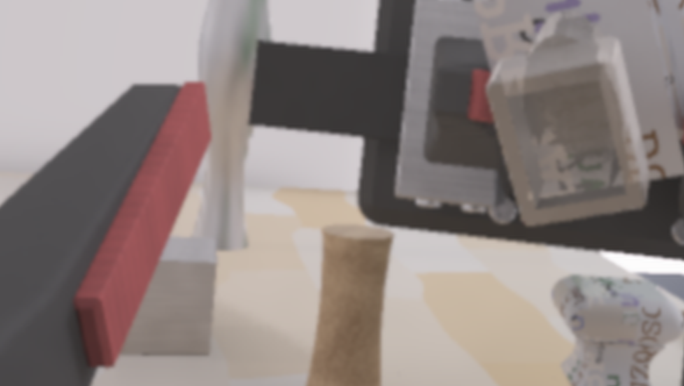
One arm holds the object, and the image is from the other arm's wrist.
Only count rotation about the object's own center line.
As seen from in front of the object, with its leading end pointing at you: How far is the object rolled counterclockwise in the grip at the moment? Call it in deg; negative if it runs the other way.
18
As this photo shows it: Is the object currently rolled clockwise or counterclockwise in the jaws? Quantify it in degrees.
Counterclockwise, 18 degrees
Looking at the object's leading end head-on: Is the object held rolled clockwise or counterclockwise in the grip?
Counterclockwise
